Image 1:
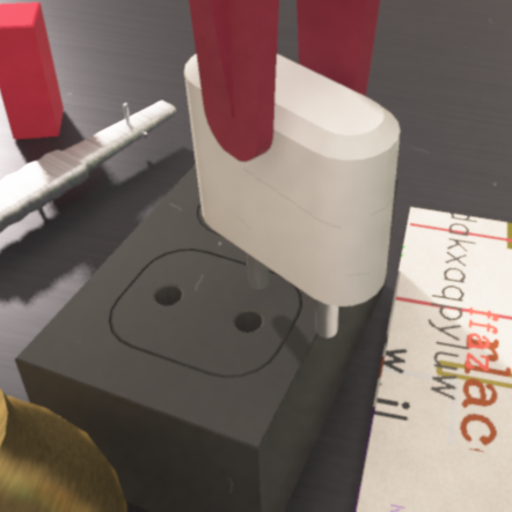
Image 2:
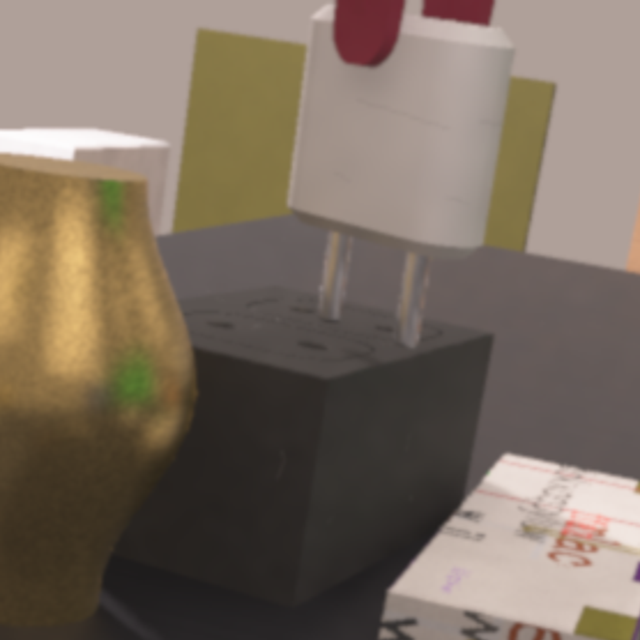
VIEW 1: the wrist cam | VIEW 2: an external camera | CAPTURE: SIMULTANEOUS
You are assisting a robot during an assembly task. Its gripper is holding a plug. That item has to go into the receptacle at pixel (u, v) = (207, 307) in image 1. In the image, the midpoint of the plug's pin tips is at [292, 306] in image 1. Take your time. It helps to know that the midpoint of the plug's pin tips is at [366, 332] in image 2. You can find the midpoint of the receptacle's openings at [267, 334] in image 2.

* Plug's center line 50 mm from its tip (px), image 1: [287, 106]
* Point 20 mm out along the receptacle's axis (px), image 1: [200, 237]
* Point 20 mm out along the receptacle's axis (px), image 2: [283, 225]
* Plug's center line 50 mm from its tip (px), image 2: [408, 44]
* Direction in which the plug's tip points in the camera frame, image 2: [-0.12, 0.93, 0.34]
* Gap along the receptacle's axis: 3.7 mm
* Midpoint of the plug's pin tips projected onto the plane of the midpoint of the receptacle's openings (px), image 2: [363, 352]
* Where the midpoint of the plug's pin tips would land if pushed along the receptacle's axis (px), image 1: [291, 318]
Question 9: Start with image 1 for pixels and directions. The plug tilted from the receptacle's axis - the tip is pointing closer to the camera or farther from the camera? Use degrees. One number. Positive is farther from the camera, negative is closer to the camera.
2
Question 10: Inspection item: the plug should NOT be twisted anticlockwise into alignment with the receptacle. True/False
False
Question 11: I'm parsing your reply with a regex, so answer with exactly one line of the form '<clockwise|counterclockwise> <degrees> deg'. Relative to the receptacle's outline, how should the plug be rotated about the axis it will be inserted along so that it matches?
counterclockwise 20 deg
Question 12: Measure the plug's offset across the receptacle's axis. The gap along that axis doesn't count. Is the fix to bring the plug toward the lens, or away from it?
Away from the lens, 4.8 mm.
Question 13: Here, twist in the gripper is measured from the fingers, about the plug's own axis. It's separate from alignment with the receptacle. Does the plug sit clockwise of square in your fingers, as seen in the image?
No
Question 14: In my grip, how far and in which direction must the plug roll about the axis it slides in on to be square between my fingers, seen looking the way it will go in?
6° clockwise
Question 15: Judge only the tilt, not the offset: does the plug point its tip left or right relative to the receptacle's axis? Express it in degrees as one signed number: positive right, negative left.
1
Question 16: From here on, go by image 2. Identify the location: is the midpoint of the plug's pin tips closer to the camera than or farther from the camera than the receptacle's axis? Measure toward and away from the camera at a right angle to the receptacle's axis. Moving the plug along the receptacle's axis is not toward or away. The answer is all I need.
Closer
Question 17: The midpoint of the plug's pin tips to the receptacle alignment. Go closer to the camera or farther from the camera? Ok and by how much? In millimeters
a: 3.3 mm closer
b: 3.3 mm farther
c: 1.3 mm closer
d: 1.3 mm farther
b
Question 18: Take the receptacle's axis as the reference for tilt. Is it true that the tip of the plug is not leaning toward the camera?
Yes
